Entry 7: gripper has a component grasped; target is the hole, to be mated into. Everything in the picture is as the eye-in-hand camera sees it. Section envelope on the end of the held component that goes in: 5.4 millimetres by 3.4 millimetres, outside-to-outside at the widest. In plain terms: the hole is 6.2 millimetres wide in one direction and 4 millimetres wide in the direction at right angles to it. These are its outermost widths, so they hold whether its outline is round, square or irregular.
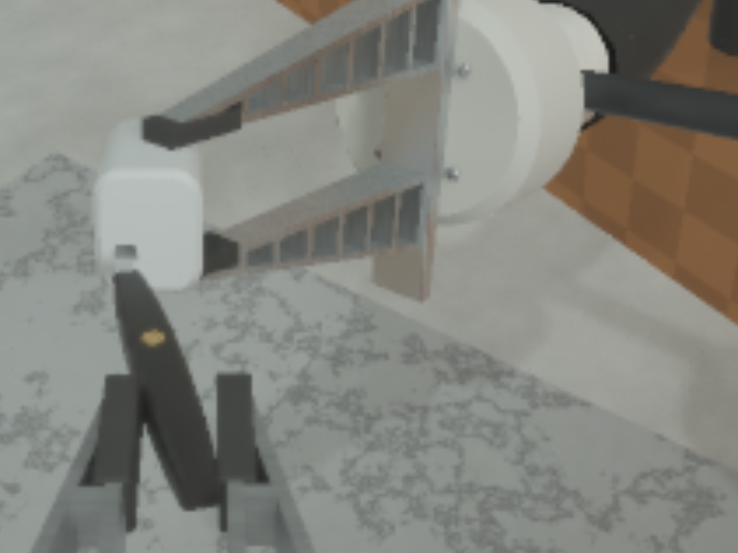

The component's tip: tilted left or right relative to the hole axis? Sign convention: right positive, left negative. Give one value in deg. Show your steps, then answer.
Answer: Tip at (120, 262)
50 mm back along its center line: (160, 378)
If it were straight, that would be at (97, 382)
The difference has a component of 61.5 px right
At about 5.57 px/mm, that's 61.5 / 5.57 = 11.0 mm
Its tail end leans asin(11.0 / 50) = 13° that way, so its tip points left
Answer: -13

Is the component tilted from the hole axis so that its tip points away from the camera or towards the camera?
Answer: away

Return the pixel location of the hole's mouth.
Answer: (125, 252)

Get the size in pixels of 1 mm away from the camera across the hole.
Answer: 3.8

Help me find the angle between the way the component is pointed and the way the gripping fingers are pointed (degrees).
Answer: 16

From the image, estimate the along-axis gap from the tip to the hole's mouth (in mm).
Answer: 9.7

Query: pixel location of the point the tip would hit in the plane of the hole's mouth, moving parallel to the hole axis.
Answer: (123, 244)
